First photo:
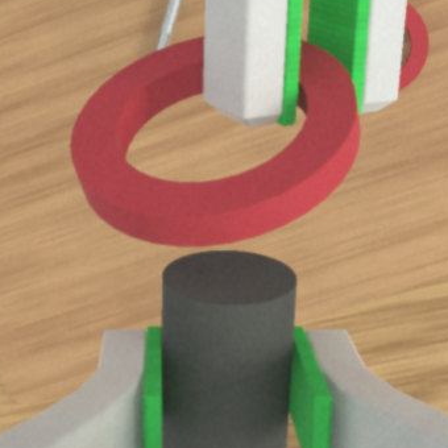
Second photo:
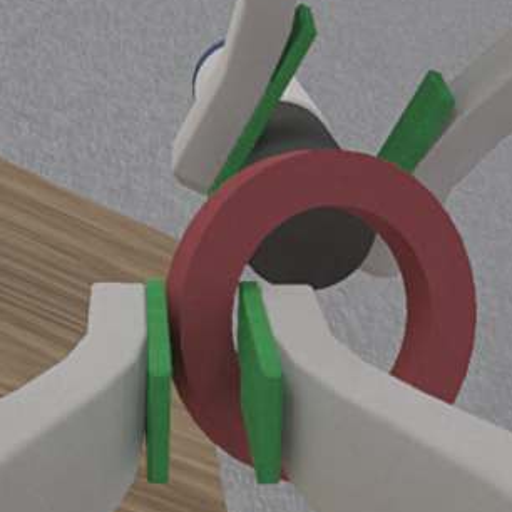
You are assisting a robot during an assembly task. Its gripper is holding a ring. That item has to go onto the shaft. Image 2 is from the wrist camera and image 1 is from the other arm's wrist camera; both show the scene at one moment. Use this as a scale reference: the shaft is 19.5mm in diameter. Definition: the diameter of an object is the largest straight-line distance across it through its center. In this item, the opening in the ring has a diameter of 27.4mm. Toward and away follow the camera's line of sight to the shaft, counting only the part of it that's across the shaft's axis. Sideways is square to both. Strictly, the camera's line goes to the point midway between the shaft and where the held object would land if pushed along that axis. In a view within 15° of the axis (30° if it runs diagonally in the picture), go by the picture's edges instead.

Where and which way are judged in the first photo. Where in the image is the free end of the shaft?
(229,276)
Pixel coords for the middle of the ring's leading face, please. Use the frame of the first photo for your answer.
(217,147)
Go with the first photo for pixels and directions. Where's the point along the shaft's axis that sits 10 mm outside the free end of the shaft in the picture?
(231,211)
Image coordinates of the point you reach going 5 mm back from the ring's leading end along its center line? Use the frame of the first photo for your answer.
(211,120)
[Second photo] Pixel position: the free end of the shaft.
(305,223)
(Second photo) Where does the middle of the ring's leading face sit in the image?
(312,313)
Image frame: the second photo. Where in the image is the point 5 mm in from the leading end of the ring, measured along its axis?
(332,317)
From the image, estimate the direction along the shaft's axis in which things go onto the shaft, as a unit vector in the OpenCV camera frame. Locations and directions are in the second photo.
[0.00, -0.26, 0.97]
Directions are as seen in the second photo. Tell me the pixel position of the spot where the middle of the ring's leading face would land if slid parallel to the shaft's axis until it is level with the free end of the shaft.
(295,271)
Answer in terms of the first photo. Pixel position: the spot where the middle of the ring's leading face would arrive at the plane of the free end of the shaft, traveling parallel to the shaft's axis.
(214,258)
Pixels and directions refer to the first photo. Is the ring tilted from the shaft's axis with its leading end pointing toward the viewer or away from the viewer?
Away
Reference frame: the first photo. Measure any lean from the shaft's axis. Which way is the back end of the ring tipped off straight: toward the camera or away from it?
The back end is tipped toward the camera.
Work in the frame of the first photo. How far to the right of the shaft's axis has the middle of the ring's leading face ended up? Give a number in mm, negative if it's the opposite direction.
-2.3
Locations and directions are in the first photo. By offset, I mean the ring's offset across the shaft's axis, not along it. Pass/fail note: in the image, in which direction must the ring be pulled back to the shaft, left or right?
Right
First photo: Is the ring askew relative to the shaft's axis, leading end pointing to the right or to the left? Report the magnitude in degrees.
Right, 11 degrees
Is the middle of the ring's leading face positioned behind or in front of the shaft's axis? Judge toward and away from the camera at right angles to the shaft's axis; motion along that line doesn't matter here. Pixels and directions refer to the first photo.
Behind
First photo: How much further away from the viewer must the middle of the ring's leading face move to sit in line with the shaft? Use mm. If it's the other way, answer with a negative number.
-6.5
